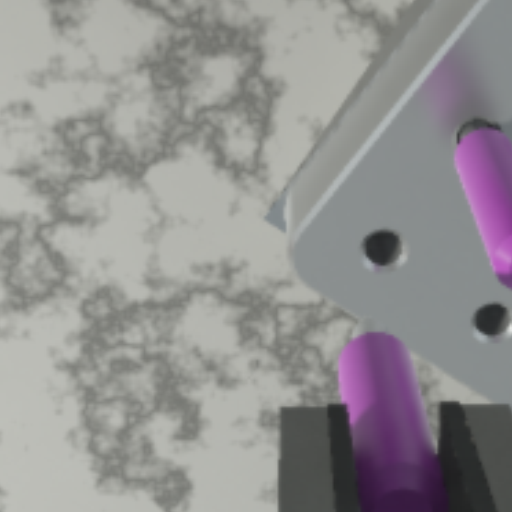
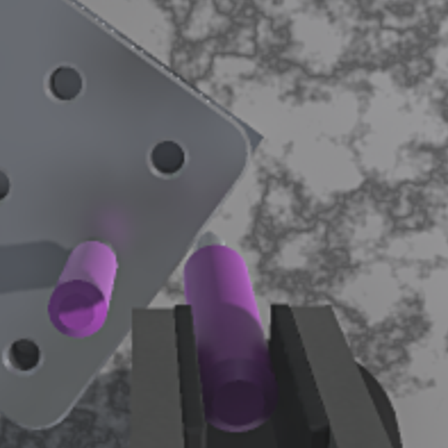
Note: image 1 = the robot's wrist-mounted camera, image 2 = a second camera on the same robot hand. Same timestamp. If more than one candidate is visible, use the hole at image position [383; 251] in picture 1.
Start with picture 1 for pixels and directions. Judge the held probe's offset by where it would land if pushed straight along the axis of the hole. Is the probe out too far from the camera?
No
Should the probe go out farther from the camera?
Yes
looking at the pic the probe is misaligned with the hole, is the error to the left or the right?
to the left
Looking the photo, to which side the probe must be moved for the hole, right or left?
Right
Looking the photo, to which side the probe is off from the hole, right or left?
Left
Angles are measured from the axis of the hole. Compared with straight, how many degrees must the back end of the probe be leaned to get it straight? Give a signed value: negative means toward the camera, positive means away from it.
+11°
